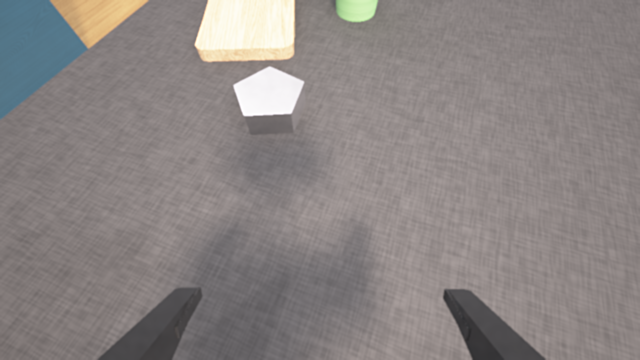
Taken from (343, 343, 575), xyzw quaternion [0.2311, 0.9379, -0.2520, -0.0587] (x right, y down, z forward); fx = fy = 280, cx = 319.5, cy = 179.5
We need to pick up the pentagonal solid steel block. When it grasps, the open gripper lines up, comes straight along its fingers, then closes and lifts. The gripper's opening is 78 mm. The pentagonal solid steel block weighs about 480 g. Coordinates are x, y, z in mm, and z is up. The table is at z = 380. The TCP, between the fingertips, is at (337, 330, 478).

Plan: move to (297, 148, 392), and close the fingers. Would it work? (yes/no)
yes

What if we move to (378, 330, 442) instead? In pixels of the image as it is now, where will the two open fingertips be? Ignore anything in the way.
(135, 355) and (328, 357)

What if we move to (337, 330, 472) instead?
(208, 294) and (436, 295)

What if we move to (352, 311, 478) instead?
(143, 259) and (371, 260)
